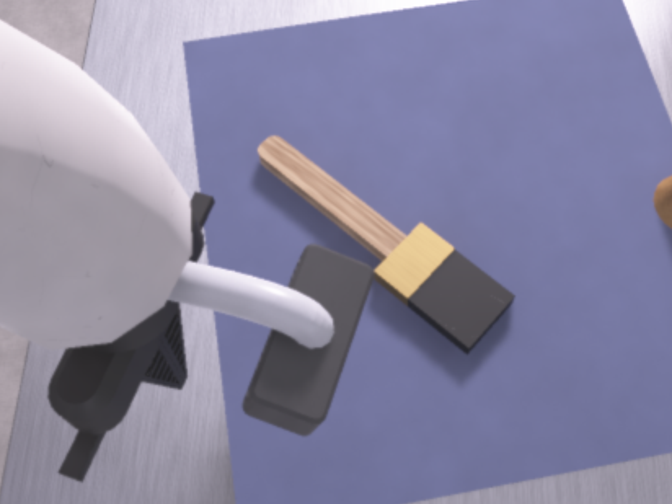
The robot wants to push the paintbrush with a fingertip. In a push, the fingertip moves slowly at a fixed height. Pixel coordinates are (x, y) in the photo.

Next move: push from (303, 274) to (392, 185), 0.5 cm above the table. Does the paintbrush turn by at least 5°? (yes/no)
yes
